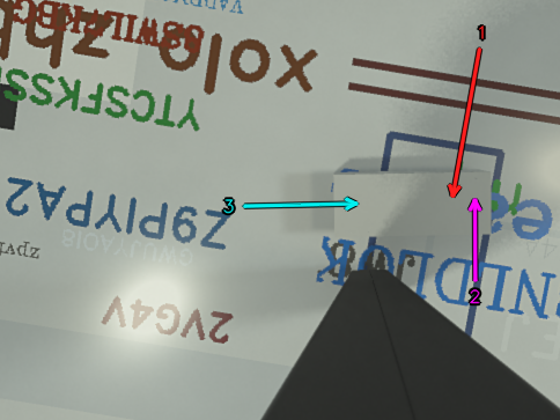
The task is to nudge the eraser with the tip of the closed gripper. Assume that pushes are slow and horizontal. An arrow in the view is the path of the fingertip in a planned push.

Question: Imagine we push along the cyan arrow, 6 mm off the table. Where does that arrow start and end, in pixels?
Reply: From (244, 206) to (355, 203)

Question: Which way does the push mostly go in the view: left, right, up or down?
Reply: right

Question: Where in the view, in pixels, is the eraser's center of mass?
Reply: (409, 202)

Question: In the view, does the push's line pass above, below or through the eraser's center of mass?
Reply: Through it

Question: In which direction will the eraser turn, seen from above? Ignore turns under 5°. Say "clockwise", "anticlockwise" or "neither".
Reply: neither
